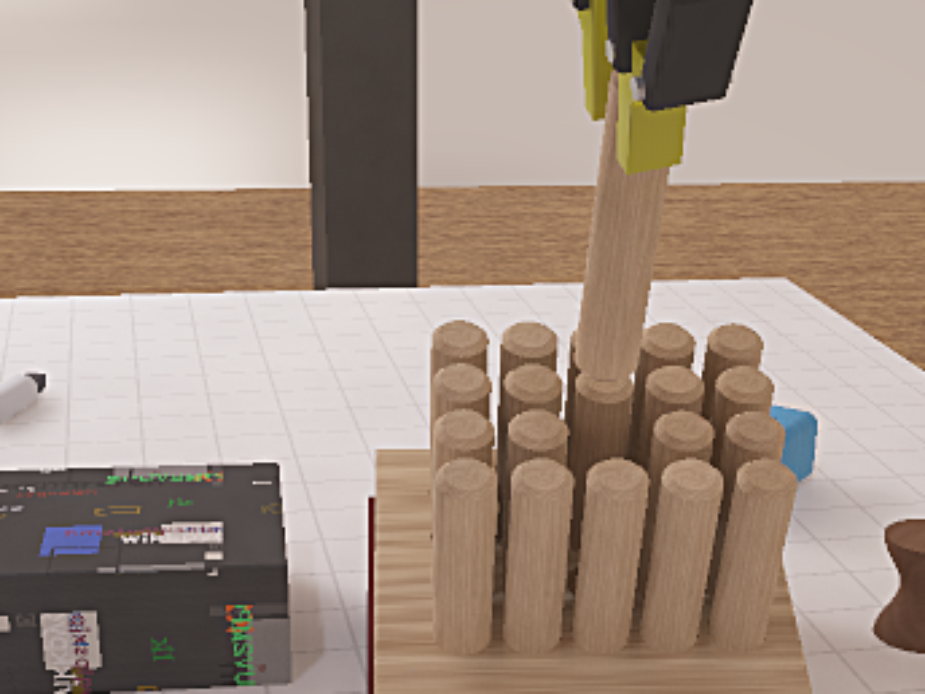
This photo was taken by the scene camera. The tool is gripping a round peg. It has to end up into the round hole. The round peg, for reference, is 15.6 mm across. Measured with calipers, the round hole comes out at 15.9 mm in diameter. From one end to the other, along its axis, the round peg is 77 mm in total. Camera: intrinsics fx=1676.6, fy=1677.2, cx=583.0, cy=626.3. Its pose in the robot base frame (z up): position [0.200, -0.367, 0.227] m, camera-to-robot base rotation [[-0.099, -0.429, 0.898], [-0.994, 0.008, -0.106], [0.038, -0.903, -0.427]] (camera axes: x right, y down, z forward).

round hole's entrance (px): [594, 583]
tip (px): [605, 367]
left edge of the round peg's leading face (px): [581, 364]
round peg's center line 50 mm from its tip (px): [631, 186]
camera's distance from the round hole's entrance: 47.1 cm
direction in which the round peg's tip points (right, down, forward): [-0.11, 0.69, 0.71]
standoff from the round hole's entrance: 80.4 mm
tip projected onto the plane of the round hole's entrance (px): [581, 597]
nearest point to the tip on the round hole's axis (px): [619, 353]
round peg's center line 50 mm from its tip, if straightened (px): [623, 187]

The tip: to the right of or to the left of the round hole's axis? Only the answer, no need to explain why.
left

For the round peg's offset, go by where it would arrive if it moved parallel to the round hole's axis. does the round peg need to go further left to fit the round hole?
no

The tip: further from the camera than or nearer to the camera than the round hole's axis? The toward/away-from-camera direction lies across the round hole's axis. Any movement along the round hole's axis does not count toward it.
nearer

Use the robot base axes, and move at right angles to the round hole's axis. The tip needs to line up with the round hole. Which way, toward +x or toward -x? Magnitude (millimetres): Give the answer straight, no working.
+x, 5.1 mm

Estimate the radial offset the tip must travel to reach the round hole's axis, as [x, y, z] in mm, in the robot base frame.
[5.1, -4.2, 2.0]

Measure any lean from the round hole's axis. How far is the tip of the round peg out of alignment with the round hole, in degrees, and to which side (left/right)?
2 degrees, left

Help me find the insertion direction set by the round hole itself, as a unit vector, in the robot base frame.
[0.37, 0.00, -0.93]
